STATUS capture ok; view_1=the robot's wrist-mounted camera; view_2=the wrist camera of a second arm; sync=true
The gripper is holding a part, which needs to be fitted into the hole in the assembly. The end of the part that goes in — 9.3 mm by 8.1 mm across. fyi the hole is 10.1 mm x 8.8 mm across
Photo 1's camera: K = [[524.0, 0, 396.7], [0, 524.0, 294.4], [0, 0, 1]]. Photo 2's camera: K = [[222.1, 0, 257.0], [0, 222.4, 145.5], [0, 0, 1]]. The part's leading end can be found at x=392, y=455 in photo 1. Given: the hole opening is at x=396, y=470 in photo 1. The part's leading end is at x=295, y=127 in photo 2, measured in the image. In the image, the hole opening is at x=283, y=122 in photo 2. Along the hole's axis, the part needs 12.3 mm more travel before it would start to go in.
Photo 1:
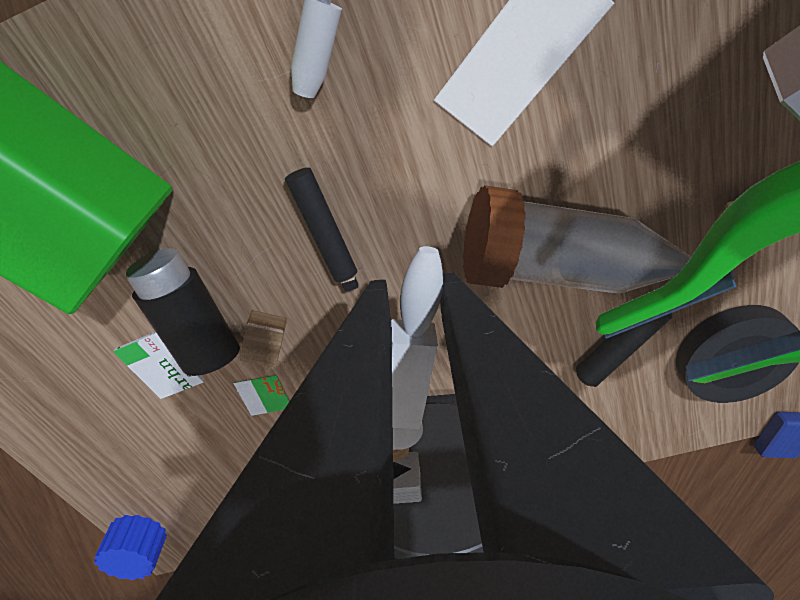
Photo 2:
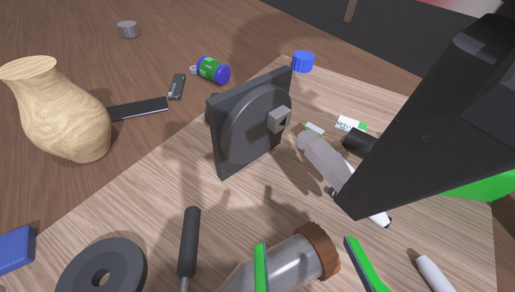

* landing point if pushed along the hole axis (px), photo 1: x=395, y=477
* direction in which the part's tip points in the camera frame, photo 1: [-0.12, 0.83, 0.55]
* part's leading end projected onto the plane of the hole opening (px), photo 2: x=284, y=119

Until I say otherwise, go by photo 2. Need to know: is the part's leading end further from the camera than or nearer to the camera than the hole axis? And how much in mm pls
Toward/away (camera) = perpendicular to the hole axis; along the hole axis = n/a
2.2 mm nearer

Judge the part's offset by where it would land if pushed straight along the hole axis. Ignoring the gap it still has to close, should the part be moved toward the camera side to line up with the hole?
No

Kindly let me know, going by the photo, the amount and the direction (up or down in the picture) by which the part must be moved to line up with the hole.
Down, 2.2 mm

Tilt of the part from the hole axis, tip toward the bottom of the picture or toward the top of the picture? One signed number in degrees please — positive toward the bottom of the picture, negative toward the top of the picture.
-10

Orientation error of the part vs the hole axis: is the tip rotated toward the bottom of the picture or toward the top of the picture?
up
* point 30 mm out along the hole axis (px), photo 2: x=313, y=144
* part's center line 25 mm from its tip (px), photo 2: x=317, y=150
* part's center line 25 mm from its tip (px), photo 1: x=401, y=405
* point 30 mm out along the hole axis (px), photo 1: x=387, y=414

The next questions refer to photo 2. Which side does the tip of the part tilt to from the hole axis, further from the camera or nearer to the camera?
further
